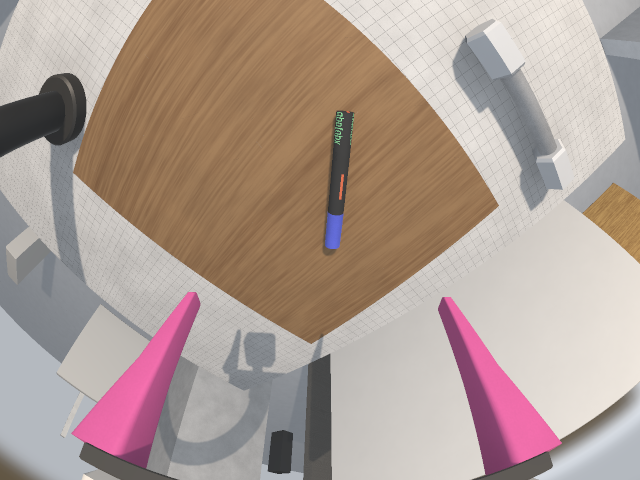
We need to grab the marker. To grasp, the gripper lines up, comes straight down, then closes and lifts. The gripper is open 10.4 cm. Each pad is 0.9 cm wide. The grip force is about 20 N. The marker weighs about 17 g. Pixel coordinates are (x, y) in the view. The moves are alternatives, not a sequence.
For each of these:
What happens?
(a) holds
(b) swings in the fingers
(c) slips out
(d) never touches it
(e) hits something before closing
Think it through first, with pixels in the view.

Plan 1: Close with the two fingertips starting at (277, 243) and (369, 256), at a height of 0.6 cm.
Way in: clear.
Between the pads: nothing. They close 0.4 cm to the side of it.
Answer: d

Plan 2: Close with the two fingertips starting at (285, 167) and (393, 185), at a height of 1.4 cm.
Way in: clear.
The fingers overlap it by 0.2 cm from their tips.
They meet a corner or a slope.
That's too steep for friction to hold.
Answer: c
